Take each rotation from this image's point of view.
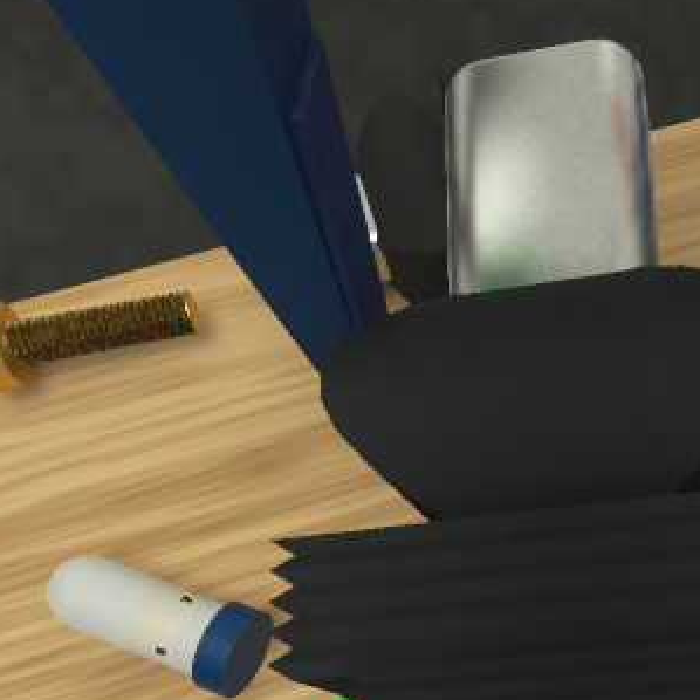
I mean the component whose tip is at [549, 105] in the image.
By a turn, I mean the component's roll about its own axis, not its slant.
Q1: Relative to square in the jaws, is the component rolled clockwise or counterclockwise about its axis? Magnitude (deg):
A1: 12° counterclockwise

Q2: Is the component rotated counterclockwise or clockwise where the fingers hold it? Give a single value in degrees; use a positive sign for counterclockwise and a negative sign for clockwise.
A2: +12

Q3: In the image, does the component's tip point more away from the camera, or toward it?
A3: away
